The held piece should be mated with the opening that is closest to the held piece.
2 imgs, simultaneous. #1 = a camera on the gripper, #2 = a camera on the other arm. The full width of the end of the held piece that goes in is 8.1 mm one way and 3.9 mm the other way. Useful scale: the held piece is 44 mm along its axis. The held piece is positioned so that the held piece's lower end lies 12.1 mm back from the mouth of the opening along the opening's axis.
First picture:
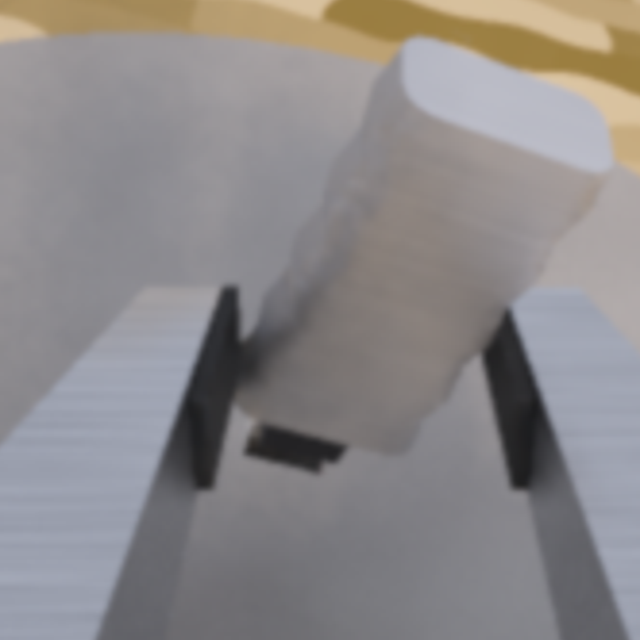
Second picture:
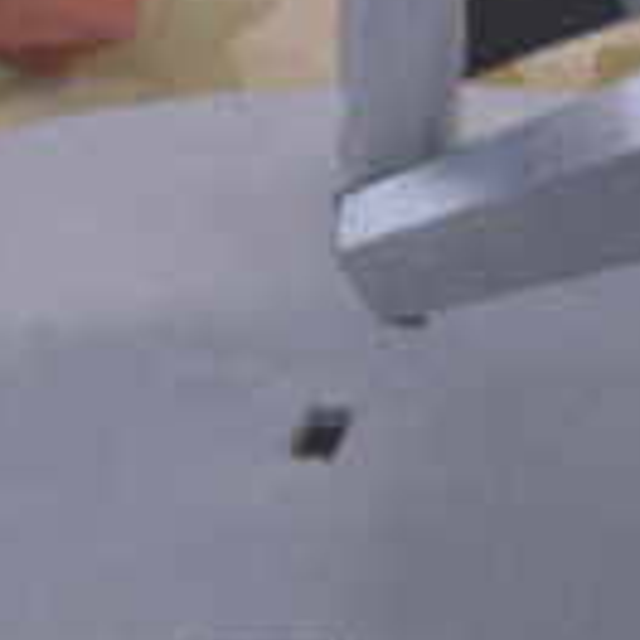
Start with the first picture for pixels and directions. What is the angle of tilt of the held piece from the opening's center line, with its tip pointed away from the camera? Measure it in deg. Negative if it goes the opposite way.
+2
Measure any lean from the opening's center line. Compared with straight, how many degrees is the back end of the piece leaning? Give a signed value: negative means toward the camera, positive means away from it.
-2°
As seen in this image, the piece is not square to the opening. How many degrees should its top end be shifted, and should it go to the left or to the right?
13 degrees, to the left
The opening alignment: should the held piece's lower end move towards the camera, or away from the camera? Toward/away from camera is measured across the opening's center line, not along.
away
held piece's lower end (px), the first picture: [298, 439]
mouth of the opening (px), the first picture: [285, 447]
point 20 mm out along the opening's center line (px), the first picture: [312, 320]
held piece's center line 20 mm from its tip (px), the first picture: [377, 312]
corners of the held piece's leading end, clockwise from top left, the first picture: [262, 415], [335, 434], [333, 464], [259, 445]
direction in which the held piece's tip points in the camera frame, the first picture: [-0.38, 0.61, 0.70]
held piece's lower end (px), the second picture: [405, 313]
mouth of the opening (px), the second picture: [320, 431]
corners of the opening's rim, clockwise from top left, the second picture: [309, 405], [355, 408], [331, 458], [283, 454]
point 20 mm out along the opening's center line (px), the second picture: [296, 236]
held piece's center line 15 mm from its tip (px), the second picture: [404, 146]
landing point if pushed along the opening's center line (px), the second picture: [416, 428]
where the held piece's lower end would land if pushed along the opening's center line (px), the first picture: [282, 512]
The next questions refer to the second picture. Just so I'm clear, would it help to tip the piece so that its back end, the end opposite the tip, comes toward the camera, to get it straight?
Yes
